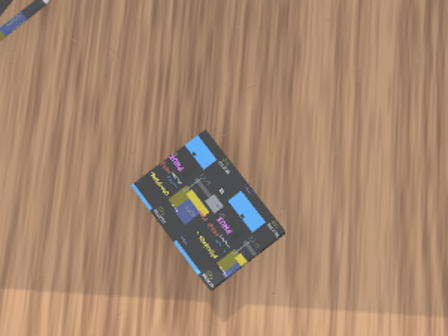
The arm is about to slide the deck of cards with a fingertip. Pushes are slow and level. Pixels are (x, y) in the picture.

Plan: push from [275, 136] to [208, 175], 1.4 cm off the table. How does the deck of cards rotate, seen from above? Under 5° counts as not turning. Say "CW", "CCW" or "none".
CCW
